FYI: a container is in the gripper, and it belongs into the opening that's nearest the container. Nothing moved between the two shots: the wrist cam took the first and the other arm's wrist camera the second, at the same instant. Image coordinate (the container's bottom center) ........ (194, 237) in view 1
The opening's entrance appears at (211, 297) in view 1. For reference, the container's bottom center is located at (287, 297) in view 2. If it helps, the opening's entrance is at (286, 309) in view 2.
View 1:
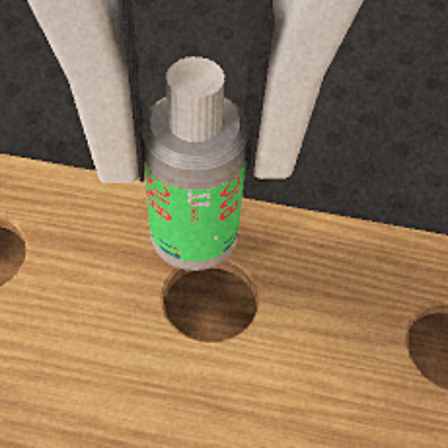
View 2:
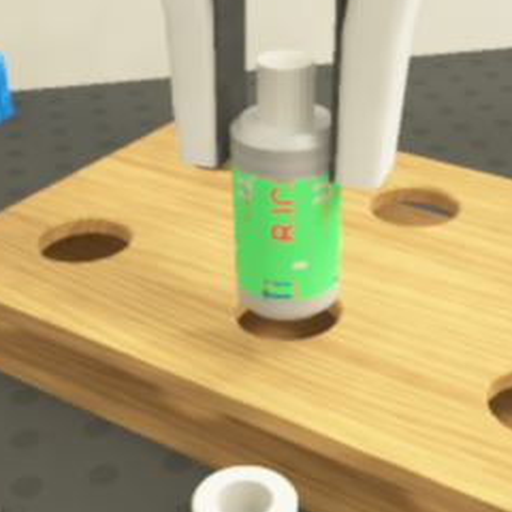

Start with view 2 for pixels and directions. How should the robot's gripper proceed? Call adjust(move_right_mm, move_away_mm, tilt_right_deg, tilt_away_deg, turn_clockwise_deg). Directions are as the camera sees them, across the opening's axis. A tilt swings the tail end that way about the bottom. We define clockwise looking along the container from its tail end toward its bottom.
adjust(-0.1, 12.5, 0, 0, 0)
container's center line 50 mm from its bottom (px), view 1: (195, 93)
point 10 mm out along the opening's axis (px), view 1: (212, 278)
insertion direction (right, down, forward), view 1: [-0.03, 0.51, 0.86]
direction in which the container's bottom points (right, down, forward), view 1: [-0.03, 0.51, 0.86]
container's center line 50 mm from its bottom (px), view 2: (286, 79)
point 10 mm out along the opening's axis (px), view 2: (286, 273)
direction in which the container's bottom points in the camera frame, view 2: [0.01, 0.83, 0.56]
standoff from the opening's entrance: 11 mm
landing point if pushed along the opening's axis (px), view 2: (287, 338)
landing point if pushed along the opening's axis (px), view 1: (194, 261)
